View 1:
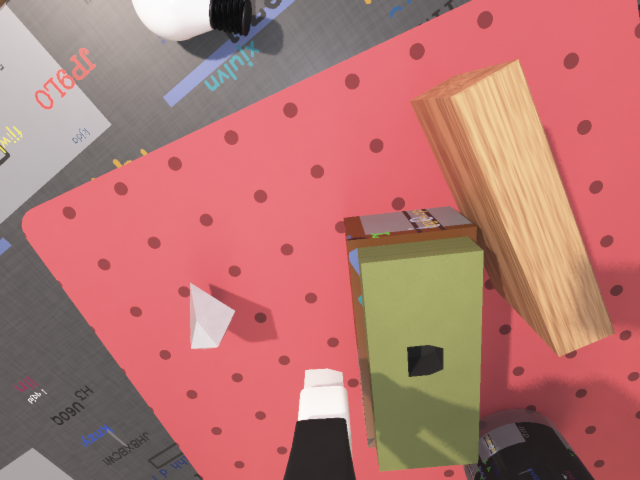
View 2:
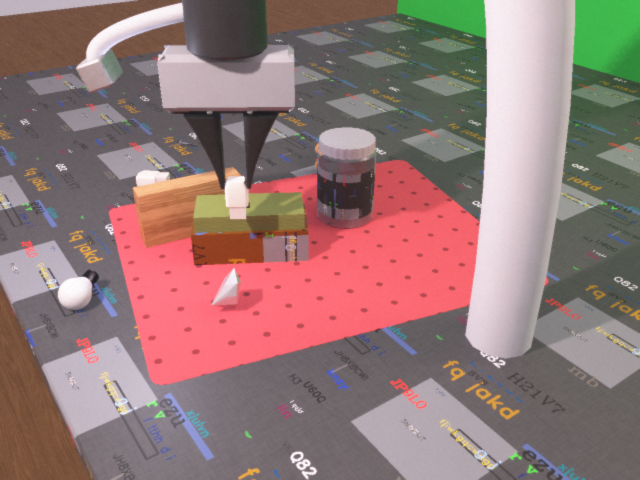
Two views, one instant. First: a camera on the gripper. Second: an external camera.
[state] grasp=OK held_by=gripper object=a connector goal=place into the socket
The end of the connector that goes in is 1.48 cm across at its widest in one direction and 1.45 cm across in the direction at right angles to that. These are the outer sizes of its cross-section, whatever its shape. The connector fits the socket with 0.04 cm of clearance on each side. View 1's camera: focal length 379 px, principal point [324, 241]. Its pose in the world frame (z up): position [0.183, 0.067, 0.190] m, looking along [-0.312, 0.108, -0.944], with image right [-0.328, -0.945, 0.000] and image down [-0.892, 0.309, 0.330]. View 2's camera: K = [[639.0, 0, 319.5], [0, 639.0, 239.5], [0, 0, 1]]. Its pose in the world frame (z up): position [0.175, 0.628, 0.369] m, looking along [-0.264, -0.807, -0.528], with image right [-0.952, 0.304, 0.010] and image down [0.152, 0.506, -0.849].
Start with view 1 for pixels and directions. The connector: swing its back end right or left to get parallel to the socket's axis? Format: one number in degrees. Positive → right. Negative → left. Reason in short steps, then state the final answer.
Tip at [325, 383]
10 mm back along its center line: [325, 401]
If it were straight, that would be at [325, 401]
The difference has a component of 0.0 px left
At about 2.64 px/mm, that's 0.0 / 2.64 = 0.0 mm
Its back end leans asin(0.0 / 10) = 0° that way
Answer: 0

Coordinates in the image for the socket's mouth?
[425, 360]

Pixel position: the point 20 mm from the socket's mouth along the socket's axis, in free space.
[438, 393]

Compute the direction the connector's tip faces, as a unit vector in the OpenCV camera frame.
[0.00, -0.33, 0.94]

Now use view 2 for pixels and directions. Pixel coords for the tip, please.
[238, 215]

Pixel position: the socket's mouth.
[242, 204]

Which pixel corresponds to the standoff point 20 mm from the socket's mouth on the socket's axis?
[241, 187]

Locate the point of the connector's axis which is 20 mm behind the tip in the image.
[237, 196]

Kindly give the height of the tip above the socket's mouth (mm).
11.9

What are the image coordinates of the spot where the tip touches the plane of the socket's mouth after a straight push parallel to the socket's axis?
[239, 226]

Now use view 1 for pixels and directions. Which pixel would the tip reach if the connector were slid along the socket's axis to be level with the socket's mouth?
[325, 364]
